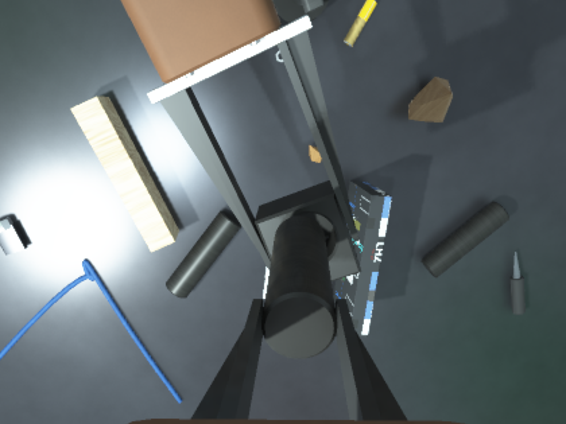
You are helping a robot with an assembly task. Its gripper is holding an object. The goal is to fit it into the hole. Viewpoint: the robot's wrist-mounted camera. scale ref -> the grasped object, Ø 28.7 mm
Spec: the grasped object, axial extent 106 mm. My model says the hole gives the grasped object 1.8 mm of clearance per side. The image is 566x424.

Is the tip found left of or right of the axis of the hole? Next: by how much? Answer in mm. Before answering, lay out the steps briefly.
Tip at x=299, y=239, hole at x=309, y=240
Gap along the axis ≈ 9.8 mm
Pushed straight in, it lands at x=299, y=234
Its miss has a component of 9.2 px left
Scale that way ≈ 1.7 px/mm
Offset = 9.2 / 1.7 = 5.4 mm
Answer: Left, 5.4 mm

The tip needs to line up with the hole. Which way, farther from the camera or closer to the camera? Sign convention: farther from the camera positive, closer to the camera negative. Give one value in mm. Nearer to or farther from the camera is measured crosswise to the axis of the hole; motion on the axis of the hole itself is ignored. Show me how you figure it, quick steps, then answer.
Tip at x=299, y=239, hole at x=309, y=240
Gap along the axis ≈ 9.8 mm
Pushed straight in, it lands at x=299, y=234
Its miss has a component of 6.3 px closer to the camera
Scale that way ≈ 1.63 px/mm
Offset = 6.3 / 1.63 = 3.9 mm
Answer: 3.9

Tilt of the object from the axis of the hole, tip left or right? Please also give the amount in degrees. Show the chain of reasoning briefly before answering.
Tip at x=299, y=239
50 mm back along its center line: x=299, y=272
If it were straight, that would be at x=299, y=272
The difference has a component of 0.0 px right
At about 2.1 px/mm, that's 0.0 / 2.1 = 0.0 mm
Its rear end leans asin(0.0 / 50) = 0° that way
Answer: 0°

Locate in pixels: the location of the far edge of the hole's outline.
x=309, y=266

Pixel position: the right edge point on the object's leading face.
x=322, y=239

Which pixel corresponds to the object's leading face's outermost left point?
x=277, y=240

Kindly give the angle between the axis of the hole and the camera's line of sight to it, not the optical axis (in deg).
18°

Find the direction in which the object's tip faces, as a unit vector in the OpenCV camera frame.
[0.02, -0.43, 0.90]

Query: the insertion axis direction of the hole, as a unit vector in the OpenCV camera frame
[0.02, -0.43, 0.90]

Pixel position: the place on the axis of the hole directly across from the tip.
x=309, y=245
